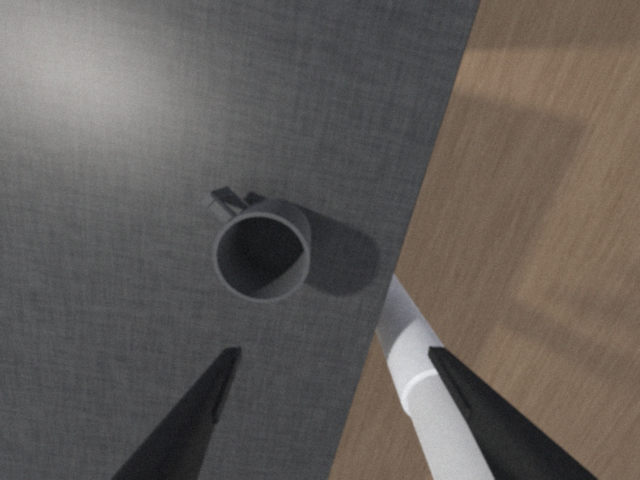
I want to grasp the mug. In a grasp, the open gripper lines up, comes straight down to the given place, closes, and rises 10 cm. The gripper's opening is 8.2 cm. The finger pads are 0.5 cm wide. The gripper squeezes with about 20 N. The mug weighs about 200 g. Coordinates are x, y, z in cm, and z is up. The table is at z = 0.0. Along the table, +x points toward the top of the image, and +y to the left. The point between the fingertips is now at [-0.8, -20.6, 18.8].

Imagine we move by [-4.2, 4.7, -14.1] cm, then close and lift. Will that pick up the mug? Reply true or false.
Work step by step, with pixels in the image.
Open fingertips: [234, 288] and [318, 288]
Their height above the table: 4.7 cm
Way in: clear.
The fingers overlap it by 3.1 cm from their tips.
They meet a corner or a slope.
That's too steep for friction to hold.
Answer: false

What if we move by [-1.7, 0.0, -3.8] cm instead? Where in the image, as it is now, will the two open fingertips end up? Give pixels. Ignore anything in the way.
[261, 330] and [398, 330]

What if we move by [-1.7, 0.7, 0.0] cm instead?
[229, 382] and [408, 380]

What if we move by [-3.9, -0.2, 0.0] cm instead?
[253, 418] and [422, 416]

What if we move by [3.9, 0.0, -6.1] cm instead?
[262, 230] and [395, 230]
